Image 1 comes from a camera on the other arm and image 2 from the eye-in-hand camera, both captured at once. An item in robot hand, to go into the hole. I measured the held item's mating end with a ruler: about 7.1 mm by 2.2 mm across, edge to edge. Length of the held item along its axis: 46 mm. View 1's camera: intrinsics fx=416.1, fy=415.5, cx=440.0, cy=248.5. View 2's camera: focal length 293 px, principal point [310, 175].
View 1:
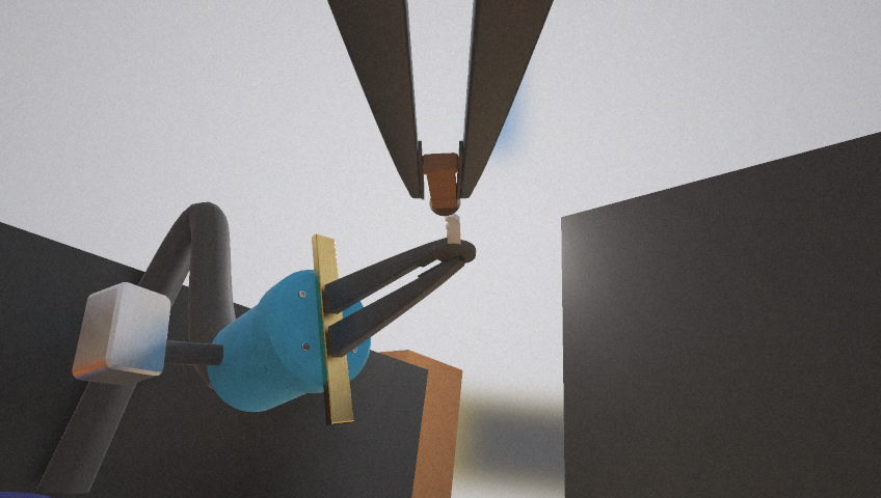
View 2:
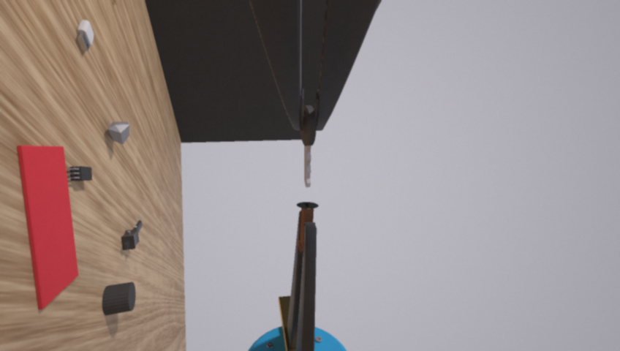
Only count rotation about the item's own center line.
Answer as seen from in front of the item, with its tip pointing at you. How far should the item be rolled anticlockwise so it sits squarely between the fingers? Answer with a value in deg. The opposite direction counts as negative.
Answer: 16
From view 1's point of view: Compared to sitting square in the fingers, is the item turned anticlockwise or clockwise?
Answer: Clockwise
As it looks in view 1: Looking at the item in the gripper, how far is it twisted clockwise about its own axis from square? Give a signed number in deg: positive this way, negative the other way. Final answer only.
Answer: 16
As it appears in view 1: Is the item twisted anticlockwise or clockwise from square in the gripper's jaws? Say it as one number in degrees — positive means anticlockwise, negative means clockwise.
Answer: -16
